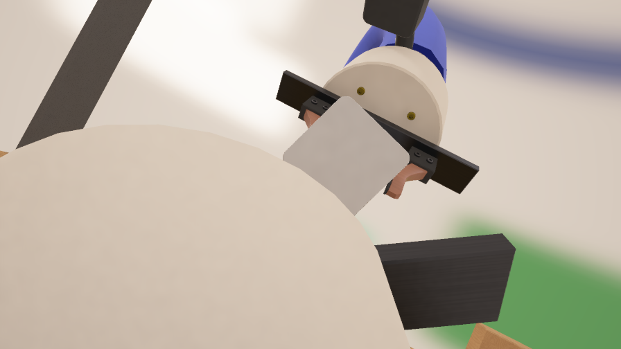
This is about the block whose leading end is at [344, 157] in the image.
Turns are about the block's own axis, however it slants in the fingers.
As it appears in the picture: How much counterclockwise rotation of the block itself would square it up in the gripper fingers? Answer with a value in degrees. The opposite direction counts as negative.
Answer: 17
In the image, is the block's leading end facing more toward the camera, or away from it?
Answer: Toward
